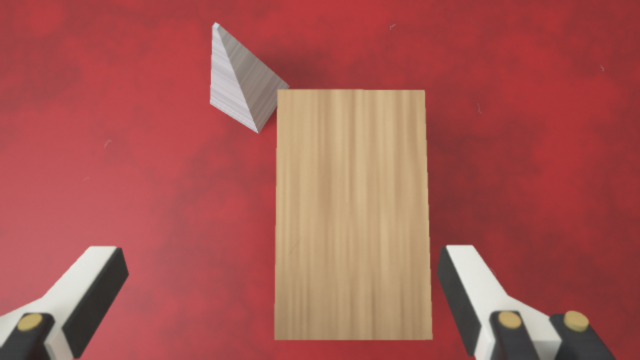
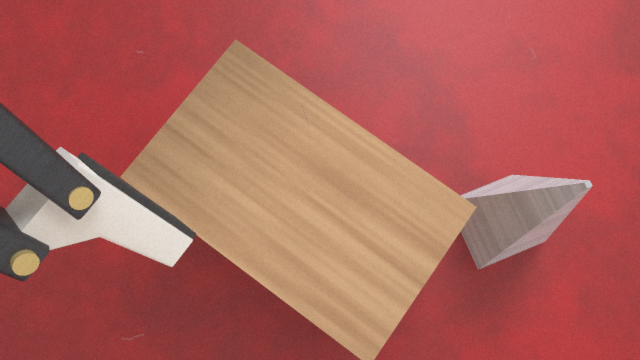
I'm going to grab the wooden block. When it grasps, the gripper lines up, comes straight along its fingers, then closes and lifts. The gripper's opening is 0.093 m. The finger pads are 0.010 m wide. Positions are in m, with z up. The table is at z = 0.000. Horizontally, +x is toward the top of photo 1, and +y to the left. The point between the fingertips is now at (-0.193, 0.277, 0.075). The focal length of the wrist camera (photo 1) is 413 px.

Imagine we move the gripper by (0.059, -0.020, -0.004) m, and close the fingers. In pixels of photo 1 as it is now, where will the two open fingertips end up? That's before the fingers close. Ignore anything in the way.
(204, 75) and (490, 76)

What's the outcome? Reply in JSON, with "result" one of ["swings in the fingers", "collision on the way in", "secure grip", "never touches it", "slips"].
{"result": "never touches it"}

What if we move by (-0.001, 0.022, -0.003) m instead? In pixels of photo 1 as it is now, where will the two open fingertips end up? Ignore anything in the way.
(57, 263) and (362, 262)

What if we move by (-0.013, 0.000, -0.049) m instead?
(178, 283) and (404, 282)
